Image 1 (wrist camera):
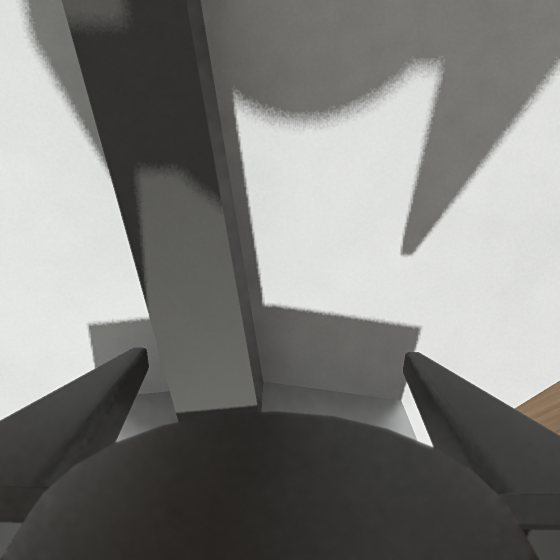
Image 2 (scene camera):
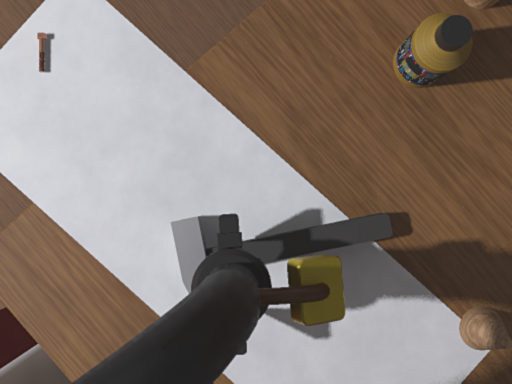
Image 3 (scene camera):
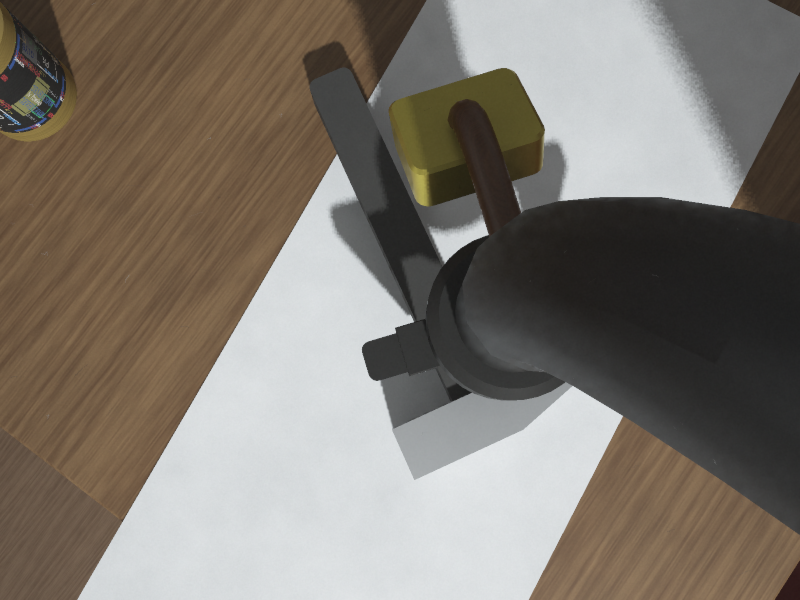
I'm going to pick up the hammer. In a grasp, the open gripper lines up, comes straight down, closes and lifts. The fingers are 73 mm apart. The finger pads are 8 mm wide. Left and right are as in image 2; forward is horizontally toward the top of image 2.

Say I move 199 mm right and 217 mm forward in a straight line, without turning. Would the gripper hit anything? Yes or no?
Yes
